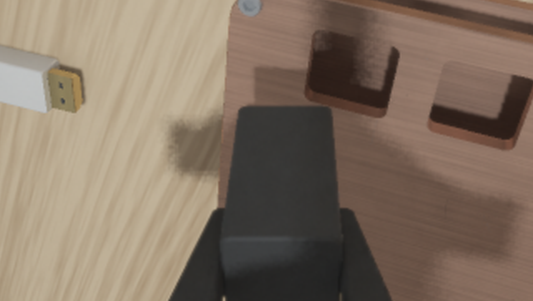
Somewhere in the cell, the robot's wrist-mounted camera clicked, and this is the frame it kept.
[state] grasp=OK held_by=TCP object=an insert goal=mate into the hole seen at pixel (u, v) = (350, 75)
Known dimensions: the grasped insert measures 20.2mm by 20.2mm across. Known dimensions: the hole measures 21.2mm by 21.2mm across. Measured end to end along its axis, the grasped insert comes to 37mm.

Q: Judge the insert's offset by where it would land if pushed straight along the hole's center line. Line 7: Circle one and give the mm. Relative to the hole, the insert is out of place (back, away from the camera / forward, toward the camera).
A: Back, away from the camera, 7.9 mm
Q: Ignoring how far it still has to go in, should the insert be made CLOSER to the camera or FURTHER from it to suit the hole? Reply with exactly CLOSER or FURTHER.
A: CLOSER
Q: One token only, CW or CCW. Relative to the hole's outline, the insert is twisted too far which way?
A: CCW
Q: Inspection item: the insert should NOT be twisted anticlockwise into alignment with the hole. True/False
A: True
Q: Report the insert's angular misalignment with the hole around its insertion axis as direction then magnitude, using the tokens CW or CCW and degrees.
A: CCW 7
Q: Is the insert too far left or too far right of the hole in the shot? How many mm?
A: Left, 7.7 mm
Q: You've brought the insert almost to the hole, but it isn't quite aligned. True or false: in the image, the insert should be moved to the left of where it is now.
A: False
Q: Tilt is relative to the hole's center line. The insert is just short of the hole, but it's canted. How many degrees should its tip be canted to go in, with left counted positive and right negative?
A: -15°
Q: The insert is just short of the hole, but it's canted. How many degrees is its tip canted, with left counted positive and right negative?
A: +15°
